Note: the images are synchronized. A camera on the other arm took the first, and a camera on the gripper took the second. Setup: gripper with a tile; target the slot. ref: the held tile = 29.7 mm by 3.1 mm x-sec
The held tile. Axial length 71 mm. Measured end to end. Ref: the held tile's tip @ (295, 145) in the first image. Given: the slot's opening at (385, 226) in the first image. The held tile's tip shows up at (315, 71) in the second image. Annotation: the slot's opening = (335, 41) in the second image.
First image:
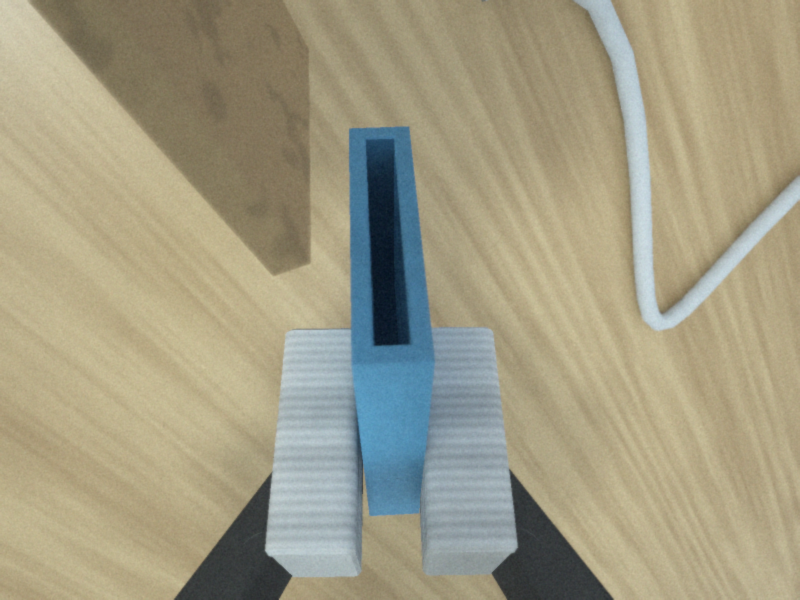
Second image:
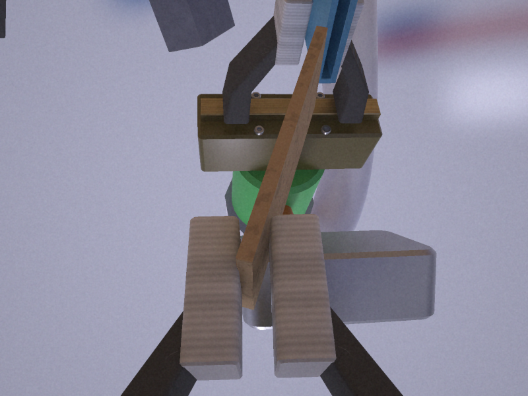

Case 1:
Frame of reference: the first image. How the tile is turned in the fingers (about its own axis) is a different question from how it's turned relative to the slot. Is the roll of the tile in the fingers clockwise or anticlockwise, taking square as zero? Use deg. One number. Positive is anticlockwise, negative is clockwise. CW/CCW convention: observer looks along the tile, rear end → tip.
0

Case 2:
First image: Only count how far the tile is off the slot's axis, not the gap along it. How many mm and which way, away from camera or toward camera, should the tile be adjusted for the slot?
0.7 mm away from the camera.

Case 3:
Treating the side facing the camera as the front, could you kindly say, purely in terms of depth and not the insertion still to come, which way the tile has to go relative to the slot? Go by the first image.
Toward the back
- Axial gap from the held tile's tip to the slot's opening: 11.9 mm

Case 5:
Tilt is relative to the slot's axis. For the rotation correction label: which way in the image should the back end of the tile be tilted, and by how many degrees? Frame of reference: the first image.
Right, 21°
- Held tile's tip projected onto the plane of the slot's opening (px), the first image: (310, 237)
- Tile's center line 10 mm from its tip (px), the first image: (231, 47)

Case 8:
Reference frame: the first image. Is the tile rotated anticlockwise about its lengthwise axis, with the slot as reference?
Yes
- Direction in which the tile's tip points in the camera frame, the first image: [0.36, 0.54, 0.76]
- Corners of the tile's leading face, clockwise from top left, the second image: (316, 25), (328, 27), (314, 107), (305, 106)
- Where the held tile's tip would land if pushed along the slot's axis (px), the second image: (309, 45)
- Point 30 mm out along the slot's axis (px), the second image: (354, 111)

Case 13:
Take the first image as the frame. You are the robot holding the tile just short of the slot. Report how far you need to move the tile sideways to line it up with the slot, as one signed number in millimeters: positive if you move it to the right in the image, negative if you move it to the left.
+8.0 mm

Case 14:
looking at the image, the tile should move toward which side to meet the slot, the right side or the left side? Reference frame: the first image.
the right side

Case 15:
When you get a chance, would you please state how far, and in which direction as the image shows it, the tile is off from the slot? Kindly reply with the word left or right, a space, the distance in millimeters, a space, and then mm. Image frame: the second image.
left 7.8 mm

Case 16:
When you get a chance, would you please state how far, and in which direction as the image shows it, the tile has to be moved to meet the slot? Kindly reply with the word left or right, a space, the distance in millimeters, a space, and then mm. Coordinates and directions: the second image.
right 7.8 mm
